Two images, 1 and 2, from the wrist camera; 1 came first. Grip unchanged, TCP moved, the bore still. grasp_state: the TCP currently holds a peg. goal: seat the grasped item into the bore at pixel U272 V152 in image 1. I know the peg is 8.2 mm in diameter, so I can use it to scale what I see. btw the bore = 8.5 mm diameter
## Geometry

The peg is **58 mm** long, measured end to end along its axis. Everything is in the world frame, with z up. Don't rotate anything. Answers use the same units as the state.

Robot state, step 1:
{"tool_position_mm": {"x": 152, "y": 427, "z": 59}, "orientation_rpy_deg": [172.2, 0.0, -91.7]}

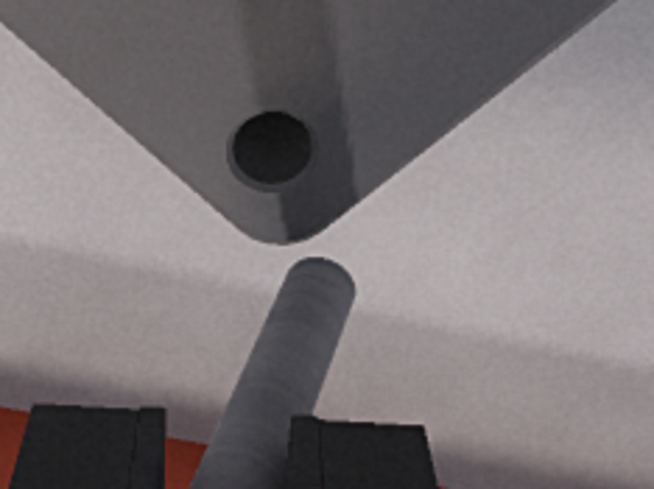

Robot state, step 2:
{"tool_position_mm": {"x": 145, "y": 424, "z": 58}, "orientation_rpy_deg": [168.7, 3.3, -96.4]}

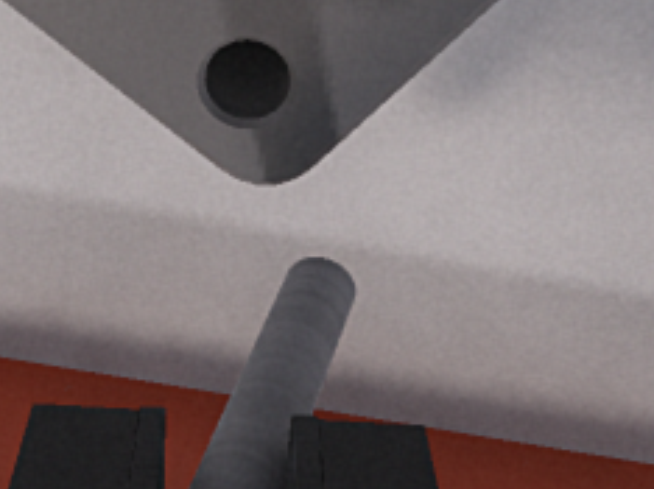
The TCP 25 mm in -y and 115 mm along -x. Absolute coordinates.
{"x": 30, "y": 399, "z": 58}

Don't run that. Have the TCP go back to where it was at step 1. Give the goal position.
{"x": 152, "y": 427, "z": 59}
